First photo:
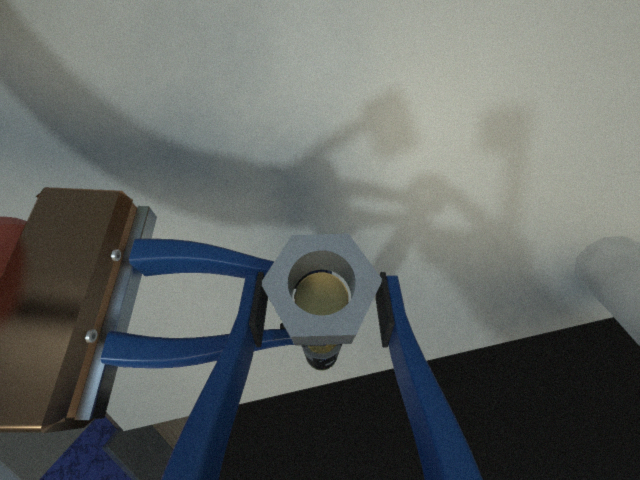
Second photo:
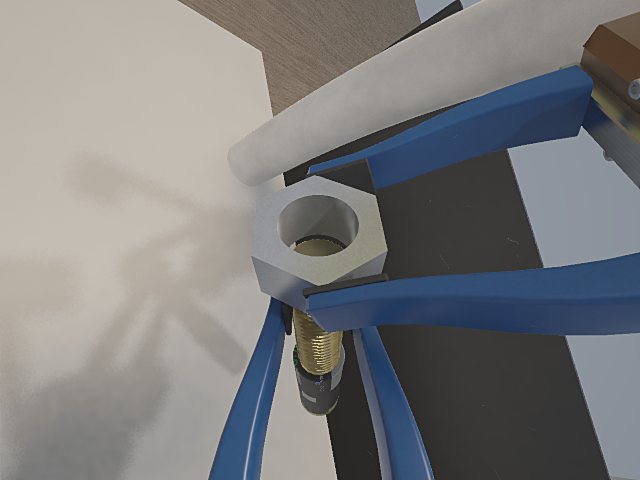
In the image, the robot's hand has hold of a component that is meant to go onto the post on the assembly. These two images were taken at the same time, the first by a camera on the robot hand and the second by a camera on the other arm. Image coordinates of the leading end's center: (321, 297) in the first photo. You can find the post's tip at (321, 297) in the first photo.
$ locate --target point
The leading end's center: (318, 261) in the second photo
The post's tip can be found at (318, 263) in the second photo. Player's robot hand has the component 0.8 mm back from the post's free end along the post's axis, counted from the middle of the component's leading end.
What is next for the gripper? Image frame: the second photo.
It's lined up and straight, so guide it straight on.
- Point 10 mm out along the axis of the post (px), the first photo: (321, 290)
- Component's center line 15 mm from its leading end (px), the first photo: (321, 286)
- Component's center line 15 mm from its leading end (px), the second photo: (318, 234)
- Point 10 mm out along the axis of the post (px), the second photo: (317, 246)
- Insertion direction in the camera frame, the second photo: [0.00, 0.62, 0.78]
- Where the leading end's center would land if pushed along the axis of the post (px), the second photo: (318, 263)
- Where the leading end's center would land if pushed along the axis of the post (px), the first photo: (321, 297)
